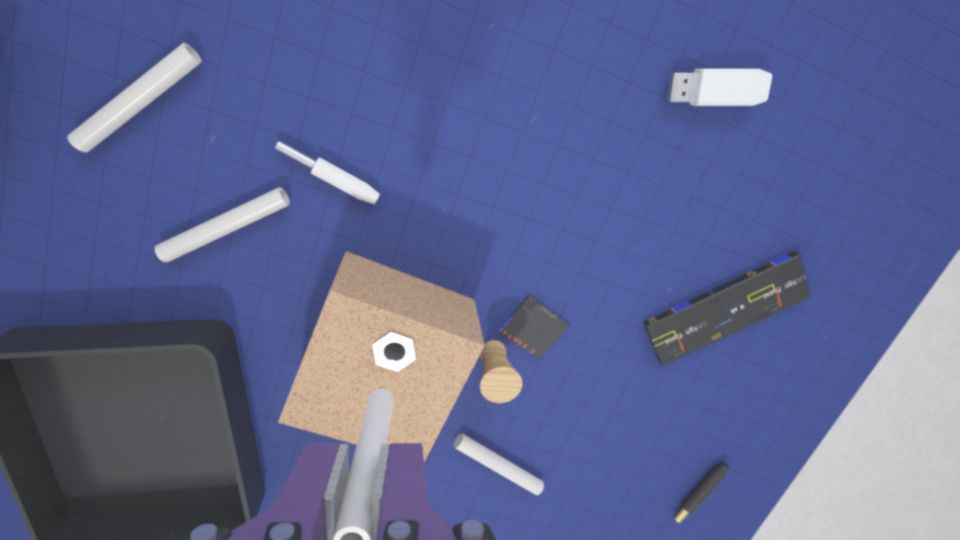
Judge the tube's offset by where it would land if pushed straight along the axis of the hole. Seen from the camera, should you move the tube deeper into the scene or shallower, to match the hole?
Deeper

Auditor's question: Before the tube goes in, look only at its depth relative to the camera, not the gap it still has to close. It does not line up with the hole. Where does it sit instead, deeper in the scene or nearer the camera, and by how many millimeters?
Nearer the camera, 3 mm

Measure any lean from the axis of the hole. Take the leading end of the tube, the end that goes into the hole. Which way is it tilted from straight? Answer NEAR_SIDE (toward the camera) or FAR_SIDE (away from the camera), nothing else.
FAR_SIDE

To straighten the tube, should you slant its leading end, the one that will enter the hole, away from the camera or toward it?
toward

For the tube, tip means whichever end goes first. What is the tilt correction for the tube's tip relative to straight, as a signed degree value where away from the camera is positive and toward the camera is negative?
-5°

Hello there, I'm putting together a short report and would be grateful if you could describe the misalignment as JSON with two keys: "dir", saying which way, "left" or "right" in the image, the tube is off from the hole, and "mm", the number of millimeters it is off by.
{"dir": "left", "mm": 3}

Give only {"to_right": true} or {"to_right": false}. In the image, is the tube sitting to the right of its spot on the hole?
{"to_right": false}

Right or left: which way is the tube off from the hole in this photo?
It's off to the left.

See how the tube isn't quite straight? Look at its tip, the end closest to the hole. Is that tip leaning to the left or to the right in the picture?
Right

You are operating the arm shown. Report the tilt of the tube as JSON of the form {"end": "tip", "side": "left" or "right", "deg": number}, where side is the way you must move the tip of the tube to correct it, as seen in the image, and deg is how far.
{"end": "tip", "side": "left", "deg": 2}

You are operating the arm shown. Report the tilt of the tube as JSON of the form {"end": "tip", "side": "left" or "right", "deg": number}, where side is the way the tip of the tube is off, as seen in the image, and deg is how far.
{"end": "tip", "side": "right", "deg": 2}
